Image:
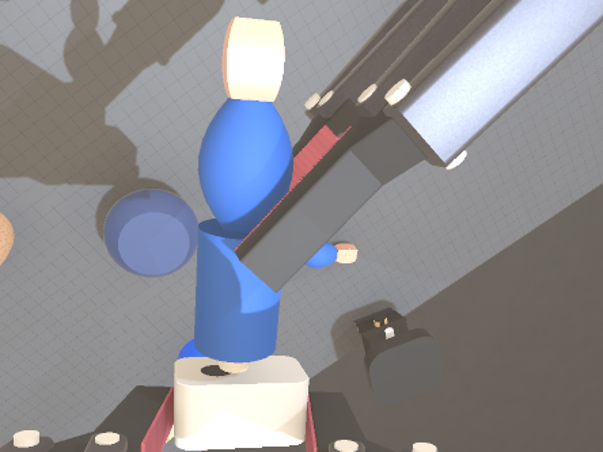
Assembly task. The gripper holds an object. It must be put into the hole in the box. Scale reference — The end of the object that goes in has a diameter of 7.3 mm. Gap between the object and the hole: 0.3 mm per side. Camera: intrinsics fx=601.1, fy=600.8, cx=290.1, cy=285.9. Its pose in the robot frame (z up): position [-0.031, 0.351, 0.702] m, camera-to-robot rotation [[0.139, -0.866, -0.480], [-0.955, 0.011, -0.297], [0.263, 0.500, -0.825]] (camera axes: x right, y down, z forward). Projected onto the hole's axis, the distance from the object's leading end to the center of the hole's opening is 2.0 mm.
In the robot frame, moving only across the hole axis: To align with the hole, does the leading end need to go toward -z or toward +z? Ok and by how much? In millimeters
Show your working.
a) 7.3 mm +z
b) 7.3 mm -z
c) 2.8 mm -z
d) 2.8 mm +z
Move to the right ≈ -4.1 mm, along [0.06, -0.98, 0.19]
Move further from the camera ≈ 2.2 mm, along [-0.29, -0.20, -0.94]
z: -4.1 × 0.19 + 2.2 × -0.94 = -2.8 mm
Answer: c
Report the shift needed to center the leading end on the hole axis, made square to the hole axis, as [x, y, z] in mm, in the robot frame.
[-0.9, 3.6, -2.8]
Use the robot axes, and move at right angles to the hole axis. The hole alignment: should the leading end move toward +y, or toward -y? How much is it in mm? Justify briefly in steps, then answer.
Move to the right ≈ -4.1 mm, along [0.06, -0.98, 0.19]
Move further from the camera ≈ 2.2 mm, along [-0.29, -0.20, -0.94]
y: -4.1 × -0.98 + 2.2 × -0.2 = 3.6 mm
Answer: 3.6 mm +y
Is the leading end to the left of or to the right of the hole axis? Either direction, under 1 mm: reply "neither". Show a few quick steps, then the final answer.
Leading end at x=233, y=366, hole at x=216, y=370
Gap along the axis ≈ 2.0 mm
Pushed straight in, it lands at x=233, y=374
Its miss has a component of 17.0 px to the right
Scale that way ≈ 4.13 px/mm
Offset = 17.0 / 4.13 = 4.1 mm
Answer: Right
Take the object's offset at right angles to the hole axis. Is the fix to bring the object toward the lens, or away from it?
Away from the lens, 2.2 mm.
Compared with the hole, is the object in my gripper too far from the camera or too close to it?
It's too close to the camera.
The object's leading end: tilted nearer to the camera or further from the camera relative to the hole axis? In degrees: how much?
7° further
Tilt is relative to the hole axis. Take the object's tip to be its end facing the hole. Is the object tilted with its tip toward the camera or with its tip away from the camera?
It's tilted 7° with its tip away from the camera.
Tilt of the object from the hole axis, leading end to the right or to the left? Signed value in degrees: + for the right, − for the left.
-1
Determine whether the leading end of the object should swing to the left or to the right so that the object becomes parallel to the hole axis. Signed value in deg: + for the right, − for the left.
1
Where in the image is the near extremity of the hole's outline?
x=216, y=376
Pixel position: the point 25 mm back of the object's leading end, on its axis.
x=239, y=268
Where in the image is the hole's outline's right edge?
x=232, y=370
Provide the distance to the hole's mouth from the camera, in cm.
15.0 cm
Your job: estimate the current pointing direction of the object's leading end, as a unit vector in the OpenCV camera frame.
[-0.09, 0.94, 0.34]
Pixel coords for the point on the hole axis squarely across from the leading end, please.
x=216, y=362
